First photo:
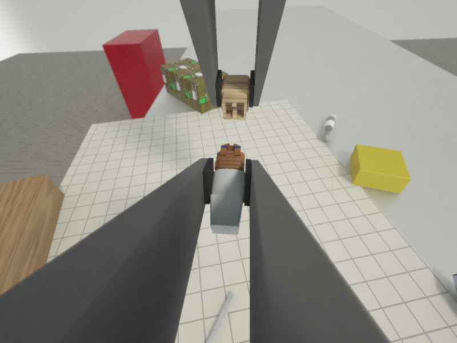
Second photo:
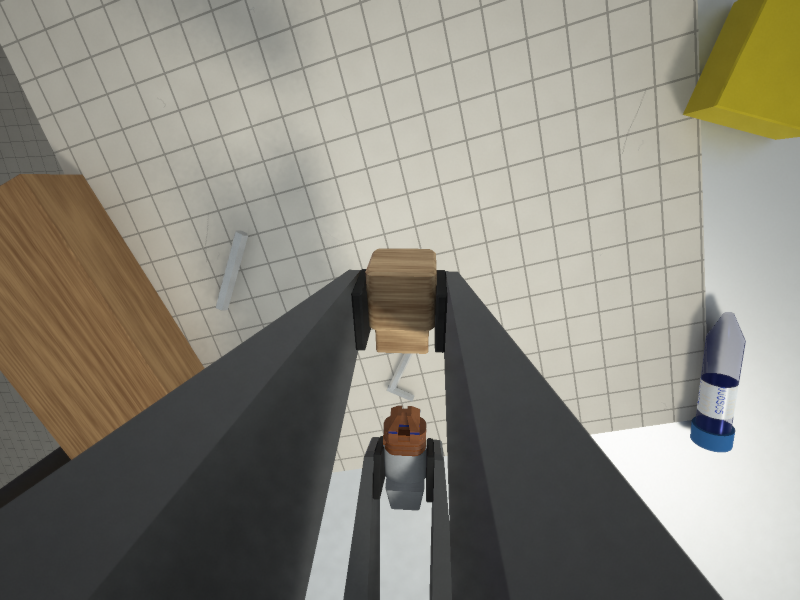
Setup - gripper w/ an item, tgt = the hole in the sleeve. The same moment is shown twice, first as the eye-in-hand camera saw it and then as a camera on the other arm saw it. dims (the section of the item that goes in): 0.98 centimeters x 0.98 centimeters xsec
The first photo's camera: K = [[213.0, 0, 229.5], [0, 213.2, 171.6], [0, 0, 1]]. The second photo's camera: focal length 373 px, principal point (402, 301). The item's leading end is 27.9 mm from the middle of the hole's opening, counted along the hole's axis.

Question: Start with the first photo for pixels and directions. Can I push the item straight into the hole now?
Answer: Yes. It's lined up and straight, so slide it straight in.
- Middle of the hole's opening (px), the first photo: (234, 110)
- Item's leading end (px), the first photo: (231, 146)
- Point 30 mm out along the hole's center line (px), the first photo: (231, 149)
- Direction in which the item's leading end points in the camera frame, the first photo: [0.07, -0.82, 0.57]
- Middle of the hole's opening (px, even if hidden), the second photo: (403, 338)
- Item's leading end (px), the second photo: (404, 410)
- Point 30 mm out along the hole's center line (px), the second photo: (404, 415)
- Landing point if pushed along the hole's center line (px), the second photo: (403, 338)
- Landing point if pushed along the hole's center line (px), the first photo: (234, 110)
